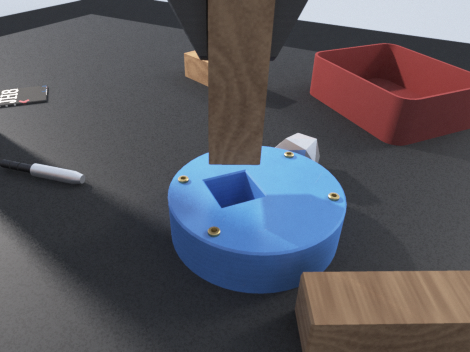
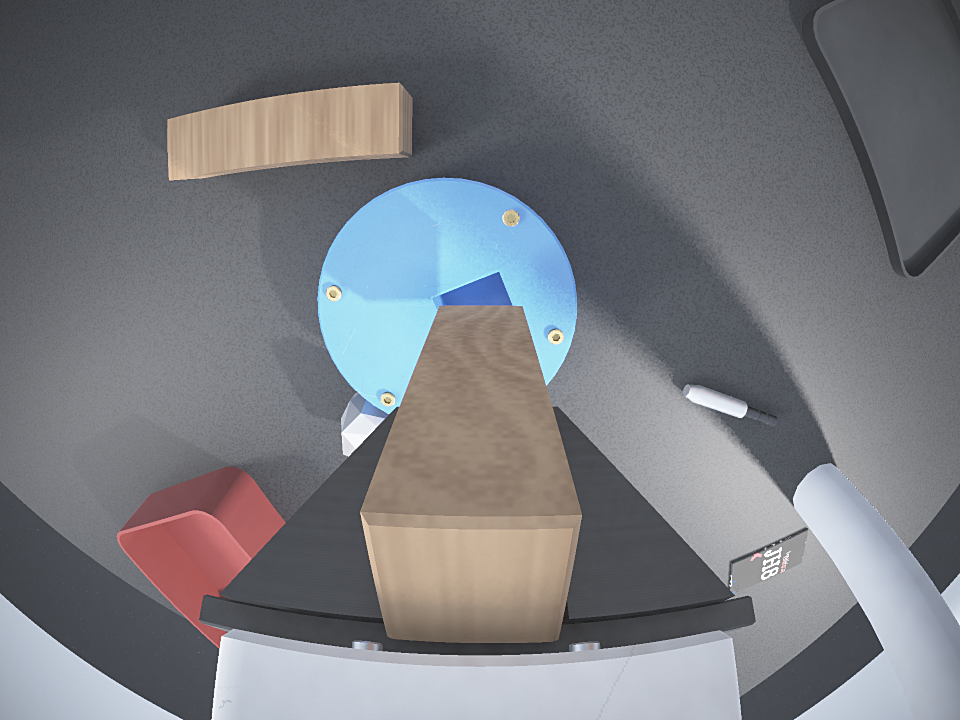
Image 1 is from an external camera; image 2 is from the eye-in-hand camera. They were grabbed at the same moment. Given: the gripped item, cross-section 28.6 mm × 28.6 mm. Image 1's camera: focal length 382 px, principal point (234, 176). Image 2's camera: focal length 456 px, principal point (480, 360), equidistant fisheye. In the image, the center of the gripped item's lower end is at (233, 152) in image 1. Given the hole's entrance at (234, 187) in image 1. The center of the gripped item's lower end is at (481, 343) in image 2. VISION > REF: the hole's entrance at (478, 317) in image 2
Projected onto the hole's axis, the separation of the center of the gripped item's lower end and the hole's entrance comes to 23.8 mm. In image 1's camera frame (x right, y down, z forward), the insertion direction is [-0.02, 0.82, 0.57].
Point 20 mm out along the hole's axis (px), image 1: (234, 160)
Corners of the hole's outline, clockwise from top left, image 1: (203, 180), (245, 170), (266, 195), (221, 207)
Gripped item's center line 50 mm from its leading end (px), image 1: (236, 69)
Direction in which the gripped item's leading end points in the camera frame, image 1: [-0.04, 0.81, 0.59]
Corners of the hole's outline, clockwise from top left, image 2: (431, 298), (499, 271), (524, 336), (459, 361)
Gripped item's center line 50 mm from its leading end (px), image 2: (478, 407)
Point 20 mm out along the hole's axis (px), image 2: (478, 333)
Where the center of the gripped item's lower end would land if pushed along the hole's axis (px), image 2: (480, 323)
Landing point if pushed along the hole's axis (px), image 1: (232, 185)
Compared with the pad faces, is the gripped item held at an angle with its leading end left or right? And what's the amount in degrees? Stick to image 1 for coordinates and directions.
Left, 1 degree
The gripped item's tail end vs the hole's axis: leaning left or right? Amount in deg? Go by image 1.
Right, 1 degree
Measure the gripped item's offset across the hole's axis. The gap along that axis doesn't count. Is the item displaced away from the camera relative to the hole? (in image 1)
Yes
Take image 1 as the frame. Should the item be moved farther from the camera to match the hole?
No
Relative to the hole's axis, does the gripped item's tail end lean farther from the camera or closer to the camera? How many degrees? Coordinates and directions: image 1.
Closer, 1 degree
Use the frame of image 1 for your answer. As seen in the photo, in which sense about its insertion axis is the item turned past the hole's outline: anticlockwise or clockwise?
clockwise
